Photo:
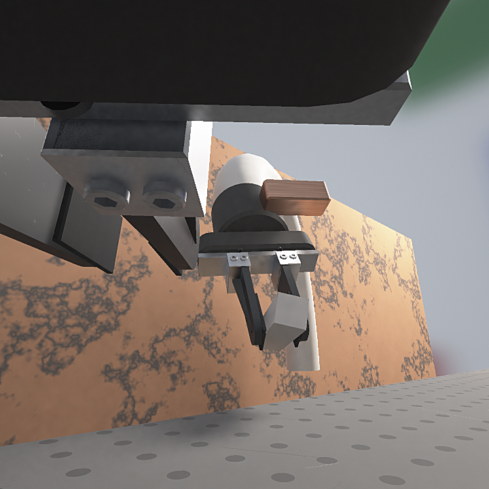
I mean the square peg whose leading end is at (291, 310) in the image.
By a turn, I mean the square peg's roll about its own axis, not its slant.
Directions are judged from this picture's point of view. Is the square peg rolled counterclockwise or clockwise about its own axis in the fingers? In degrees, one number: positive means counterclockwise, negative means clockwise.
-17

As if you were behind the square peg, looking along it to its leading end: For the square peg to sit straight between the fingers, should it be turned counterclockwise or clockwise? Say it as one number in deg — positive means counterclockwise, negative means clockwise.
-17

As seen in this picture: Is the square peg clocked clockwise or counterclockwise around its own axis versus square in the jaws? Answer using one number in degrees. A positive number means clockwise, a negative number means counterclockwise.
17
